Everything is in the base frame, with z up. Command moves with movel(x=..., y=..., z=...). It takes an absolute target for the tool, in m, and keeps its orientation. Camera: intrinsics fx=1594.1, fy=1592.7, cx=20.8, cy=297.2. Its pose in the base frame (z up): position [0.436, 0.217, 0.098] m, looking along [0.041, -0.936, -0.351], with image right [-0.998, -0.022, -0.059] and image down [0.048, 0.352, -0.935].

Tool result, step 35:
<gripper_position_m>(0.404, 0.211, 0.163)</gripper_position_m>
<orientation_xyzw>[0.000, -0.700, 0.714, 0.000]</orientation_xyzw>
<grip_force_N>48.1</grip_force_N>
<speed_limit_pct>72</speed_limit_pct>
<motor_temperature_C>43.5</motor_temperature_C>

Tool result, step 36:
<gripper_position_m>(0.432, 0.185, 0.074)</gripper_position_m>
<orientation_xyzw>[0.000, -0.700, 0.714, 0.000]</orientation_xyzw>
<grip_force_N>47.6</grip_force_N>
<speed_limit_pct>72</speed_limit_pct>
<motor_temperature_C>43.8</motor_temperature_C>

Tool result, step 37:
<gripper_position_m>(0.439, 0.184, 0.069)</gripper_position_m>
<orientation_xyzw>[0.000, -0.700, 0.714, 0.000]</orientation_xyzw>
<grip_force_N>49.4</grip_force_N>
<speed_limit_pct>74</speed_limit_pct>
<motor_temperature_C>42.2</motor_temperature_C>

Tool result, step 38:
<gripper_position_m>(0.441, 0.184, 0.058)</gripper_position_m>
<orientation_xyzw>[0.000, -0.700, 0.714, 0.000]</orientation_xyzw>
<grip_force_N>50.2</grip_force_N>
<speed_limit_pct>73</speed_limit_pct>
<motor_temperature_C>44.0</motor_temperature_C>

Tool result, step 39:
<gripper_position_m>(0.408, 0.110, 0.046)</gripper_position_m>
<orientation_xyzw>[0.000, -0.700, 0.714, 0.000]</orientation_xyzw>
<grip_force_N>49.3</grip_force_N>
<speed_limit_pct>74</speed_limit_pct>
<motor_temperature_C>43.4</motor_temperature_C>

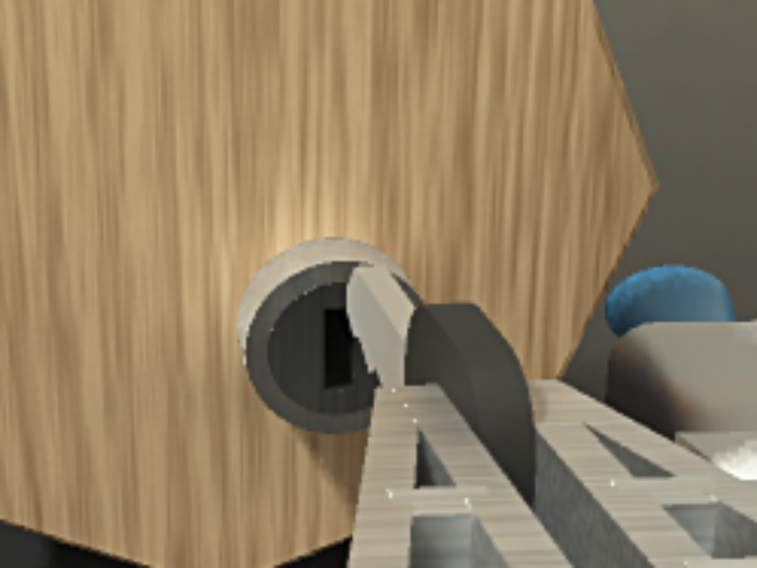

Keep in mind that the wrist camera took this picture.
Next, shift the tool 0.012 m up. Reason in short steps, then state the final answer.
Now at (0.408, 0.110, 0.046)
Move by (0.000, 0.000, 0.012)
x: 0.408 + 0.000 = 0.408
y: 0.110 + 0.000 = 0.110
z: 0.046 + 0.012 = 0.058
Answer: movel(x=0.408, y=0.110, z=0.058)

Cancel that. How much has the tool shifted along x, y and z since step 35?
(0.004, -0.101, -0.117)

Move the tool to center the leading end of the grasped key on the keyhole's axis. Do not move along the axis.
movel(x=0.409, y=0.110, z=0.037)
